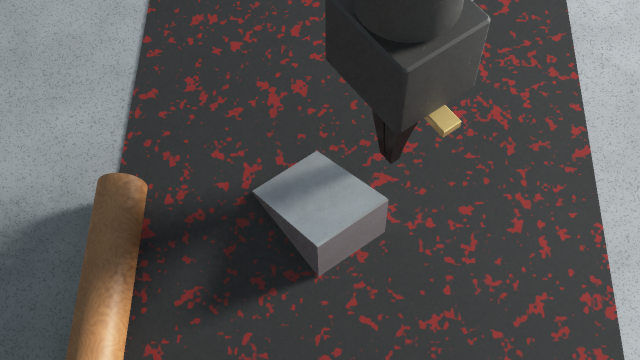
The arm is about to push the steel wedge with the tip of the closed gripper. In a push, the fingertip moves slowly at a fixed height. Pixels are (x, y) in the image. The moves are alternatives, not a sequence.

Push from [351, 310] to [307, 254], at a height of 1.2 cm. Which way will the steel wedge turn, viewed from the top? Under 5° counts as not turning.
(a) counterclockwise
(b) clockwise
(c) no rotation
b

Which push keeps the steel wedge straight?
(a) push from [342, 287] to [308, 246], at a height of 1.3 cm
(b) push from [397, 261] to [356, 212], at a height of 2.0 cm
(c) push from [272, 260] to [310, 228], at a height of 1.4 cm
(c)

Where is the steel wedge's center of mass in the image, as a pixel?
[327, 213]

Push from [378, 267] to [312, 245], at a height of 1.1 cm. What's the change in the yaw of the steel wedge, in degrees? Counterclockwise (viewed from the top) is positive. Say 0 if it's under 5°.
-24
